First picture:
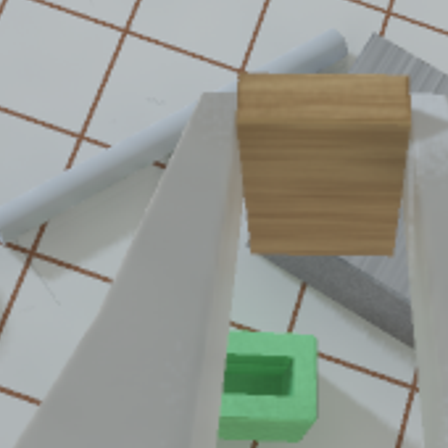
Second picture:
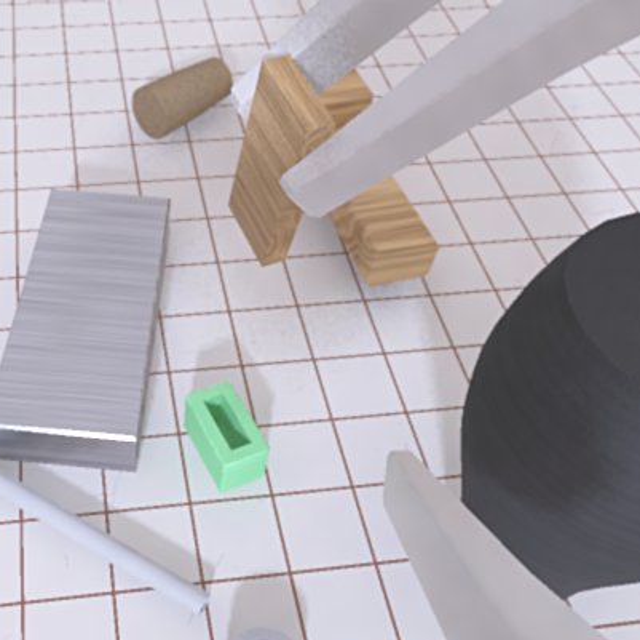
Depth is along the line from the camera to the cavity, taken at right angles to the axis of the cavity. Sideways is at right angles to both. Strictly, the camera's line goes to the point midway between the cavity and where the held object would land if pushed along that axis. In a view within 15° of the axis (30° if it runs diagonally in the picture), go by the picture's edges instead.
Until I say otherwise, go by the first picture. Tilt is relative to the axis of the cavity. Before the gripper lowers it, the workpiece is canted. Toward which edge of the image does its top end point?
Left
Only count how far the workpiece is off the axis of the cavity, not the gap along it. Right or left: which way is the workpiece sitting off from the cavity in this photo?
right
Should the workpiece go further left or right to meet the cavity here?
left
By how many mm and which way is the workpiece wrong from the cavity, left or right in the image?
1 mm right
